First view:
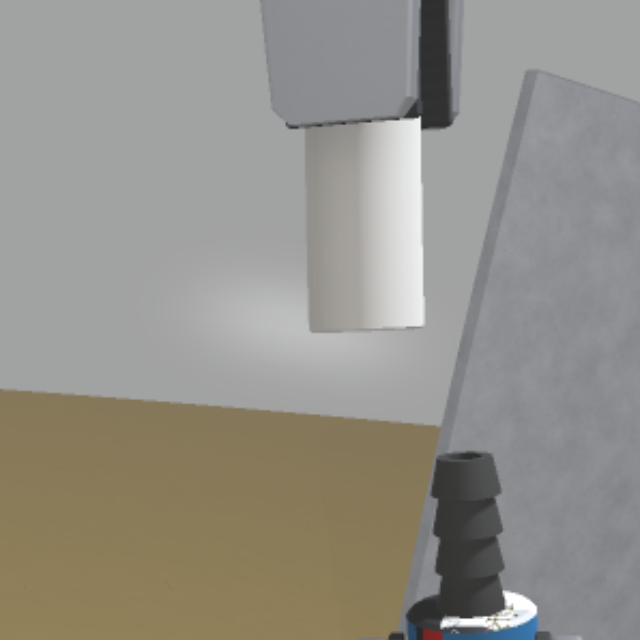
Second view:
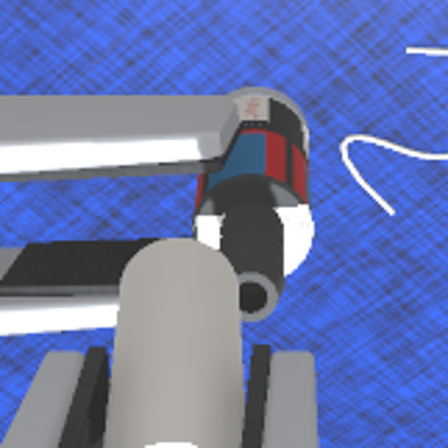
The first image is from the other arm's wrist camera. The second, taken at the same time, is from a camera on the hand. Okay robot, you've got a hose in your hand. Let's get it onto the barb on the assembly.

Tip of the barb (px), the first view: (464, 456)
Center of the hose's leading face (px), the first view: (366, 330)
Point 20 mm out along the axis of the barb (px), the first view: (458, 287)
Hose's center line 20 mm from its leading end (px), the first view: (363, 153)
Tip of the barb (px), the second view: (250, 297)
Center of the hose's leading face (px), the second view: (179, 290)
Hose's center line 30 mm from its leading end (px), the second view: (175, 441)
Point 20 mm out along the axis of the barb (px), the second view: (247, 382)
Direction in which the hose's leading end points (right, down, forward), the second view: [-0.06, -0.39, 0.92]
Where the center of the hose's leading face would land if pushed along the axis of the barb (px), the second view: (187, 229)
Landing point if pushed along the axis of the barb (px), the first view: (373, 468)

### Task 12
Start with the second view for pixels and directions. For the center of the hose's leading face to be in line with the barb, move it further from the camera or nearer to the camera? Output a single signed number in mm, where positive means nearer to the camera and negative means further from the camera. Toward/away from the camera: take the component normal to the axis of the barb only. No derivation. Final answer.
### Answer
-8.3

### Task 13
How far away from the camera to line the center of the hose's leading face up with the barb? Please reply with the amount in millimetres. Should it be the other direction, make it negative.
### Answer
8.3

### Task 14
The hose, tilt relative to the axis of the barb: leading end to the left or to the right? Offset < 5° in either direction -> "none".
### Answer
none

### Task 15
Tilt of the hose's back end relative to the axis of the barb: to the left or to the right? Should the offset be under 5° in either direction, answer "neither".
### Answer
neither

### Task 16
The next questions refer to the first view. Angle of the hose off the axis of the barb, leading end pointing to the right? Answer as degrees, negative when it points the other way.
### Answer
-1

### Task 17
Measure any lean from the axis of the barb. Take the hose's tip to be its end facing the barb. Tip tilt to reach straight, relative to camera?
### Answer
2° away from the camera.
